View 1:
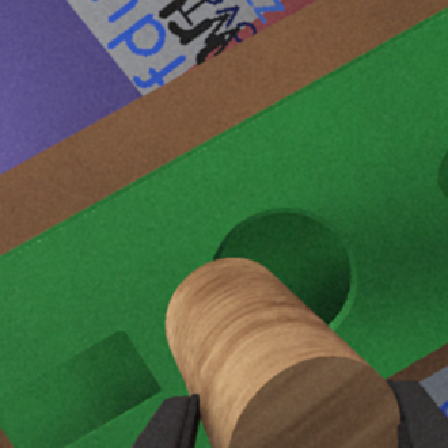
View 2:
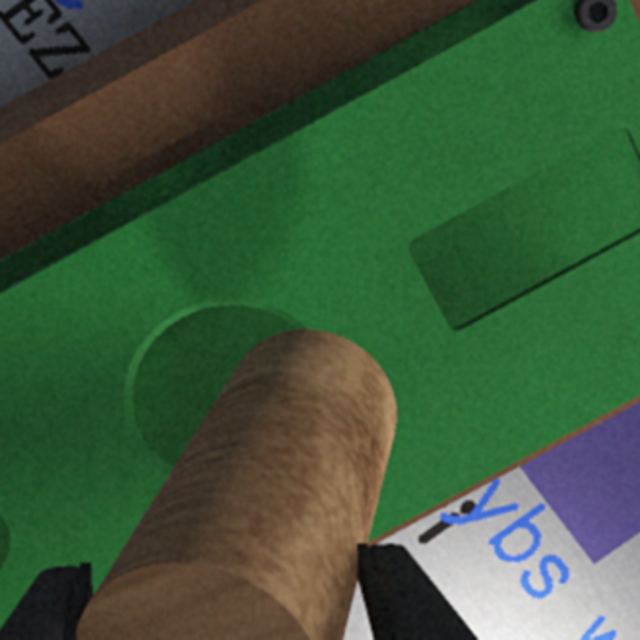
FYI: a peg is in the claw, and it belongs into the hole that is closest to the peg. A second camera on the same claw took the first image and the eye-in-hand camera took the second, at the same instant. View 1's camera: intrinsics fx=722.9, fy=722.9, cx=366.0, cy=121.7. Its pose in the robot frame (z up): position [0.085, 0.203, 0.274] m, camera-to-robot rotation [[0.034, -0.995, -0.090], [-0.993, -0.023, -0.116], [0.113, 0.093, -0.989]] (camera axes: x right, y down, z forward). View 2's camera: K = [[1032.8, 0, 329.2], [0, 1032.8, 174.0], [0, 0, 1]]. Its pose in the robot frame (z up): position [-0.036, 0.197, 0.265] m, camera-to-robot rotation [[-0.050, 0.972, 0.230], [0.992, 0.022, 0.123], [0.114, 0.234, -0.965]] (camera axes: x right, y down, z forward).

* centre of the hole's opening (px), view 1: x=284, y=280
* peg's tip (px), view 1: x=228, y=317
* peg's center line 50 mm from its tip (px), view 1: x=306, y=429
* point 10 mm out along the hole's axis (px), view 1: x=284, y=295
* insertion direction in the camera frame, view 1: [-0.11, -0.09, 0.99]
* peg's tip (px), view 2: x=311, y=408
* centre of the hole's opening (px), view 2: x=230, y=397
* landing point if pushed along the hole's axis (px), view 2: x=303, y=373
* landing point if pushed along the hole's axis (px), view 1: x=232, y=297
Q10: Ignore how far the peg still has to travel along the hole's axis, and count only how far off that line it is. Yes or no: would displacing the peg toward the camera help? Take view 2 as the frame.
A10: No
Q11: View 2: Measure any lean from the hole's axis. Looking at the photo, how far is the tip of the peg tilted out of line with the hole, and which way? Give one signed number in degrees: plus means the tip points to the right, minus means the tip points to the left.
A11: 17°
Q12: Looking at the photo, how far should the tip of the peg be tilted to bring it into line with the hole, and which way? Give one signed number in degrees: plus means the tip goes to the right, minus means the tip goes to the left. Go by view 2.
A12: -17°
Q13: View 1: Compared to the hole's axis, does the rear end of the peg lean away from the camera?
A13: no
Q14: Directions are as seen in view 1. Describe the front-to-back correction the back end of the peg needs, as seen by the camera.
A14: Leaning away from the camera
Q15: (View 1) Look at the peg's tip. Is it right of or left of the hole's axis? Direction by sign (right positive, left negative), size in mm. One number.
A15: -11.0
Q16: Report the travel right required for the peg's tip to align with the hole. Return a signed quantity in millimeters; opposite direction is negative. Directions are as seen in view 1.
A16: 11.0
